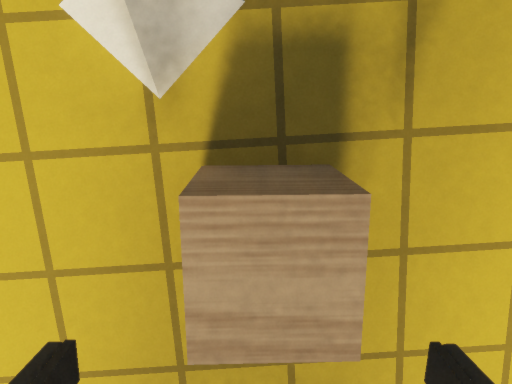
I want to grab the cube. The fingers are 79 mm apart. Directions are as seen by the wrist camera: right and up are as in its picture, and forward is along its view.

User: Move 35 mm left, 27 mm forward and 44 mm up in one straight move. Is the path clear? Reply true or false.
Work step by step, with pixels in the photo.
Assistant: Path of the gripper's tip: (254, 359) to (137, 171)
Height above the table: 62 mm to 25 mm
After 25 mm, a finger hits the cube at (355, 255).
Answer: false

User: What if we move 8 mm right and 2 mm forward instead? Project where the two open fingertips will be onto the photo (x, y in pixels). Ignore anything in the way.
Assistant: (116, 355) and (455, 357)

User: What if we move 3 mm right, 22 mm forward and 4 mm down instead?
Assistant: (127, 337) and (402, 339)

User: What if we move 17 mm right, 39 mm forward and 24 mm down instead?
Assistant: (186, 377) and (422, 377)

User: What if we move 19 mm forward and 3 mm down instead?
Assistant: (111, 337) and (395, 339)

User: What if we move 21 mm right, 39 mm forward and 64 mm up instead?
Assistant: (199, 113) and (435, 118)

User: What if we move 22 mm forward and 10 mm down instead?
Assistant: (115, 358) and (391, 360)
